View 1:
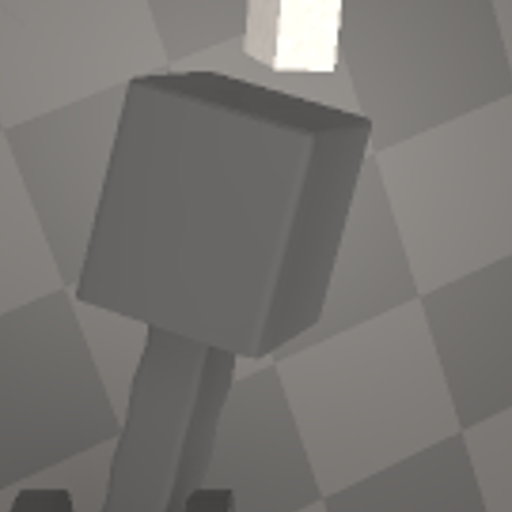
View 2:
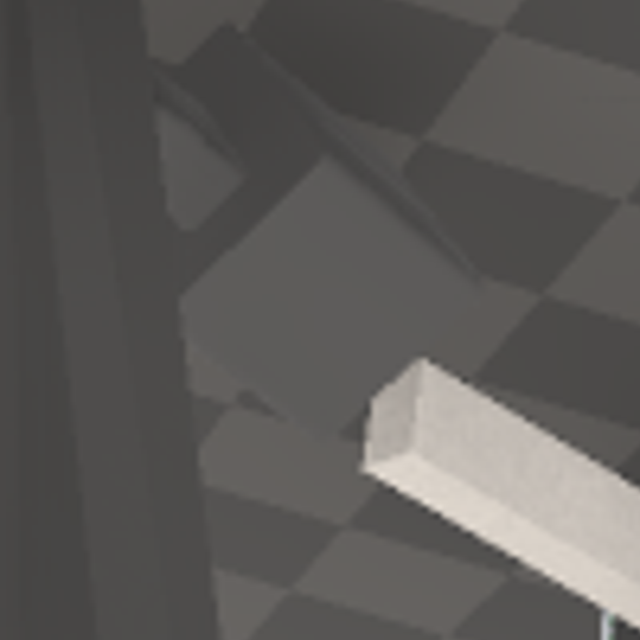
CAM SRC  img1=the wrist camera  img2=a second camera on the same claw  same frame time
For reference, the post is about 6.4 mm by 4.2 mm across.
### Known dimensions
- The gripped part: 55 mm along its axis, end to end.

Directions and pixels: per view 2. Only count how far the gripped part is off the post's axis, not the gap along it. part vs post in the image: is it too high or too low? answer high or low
high
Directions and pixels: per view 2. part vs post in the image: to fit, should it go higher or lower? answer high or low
low
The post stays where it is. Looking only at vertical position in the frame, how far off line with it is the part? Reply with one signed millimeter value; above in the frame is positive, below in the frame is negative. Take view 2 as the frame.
+5.0 mm
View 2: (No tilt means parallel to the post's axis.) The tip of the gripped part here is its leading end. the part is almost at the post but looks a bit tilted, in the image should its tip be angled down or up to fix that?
its tip should be angled up.
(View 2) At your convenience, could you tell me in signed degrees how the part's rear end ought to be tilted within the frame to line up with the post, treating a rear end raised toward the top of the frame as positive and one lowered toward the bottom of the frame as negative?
-6°
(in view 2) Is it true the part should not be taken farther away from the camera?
Yes
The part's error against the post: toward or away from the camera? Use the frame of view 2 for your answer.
Away
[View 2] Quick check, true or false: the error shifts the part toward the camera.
False
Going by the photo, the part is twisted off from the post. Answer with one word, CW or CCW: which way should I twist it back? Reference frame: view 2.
CW
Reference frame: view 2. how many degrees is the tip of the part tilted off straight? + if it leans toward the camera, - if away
-7°
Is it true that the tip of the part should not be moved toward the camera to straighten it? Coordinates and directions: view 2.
No
